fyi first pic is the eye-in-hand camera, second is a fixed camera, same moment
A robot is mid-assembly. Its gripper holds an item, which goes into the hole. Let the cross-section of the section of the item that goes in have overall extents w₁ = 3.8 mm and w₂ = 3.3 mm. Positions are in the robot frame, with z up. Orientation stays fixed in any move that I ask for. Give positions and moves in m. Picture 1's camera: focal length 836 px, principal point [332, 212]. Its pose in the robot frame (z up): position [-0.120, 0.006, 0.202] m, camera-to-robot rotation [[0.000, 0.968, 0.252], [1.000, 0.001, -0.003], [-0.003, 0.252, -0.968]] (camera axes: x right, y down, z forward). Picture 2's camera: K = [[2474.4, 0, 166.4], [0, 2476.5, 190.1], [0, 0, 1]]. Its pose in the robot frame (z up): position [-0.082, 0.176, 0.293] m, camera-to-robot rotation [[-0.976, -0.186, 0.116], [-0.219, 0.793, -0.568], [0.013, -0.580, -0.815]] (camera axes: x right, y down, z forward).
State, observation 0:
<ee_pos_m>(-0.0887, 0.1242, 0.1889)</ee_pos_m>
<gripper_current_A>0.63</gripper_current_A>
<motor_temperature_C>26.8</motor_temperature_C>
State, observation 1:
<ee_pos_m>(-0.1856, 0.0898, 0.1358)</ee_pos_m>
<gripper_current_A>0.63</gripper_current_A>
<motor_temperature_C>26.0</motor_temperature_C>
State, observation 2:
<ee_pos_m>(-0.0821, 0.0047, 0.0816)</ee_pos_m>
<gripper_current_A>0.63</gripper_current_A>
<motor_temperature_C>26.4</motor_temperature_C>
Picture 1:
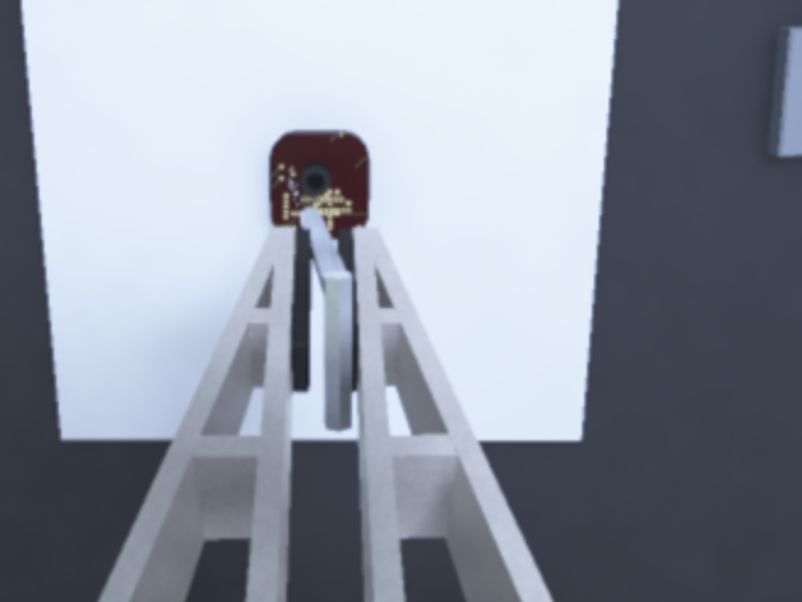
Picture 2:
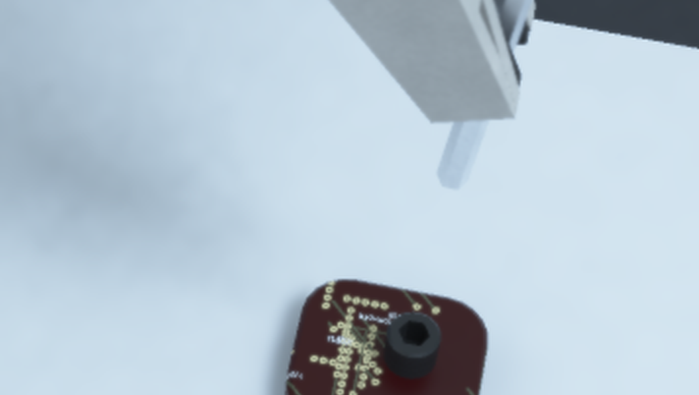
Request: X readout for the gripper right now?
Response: -0.0821 m
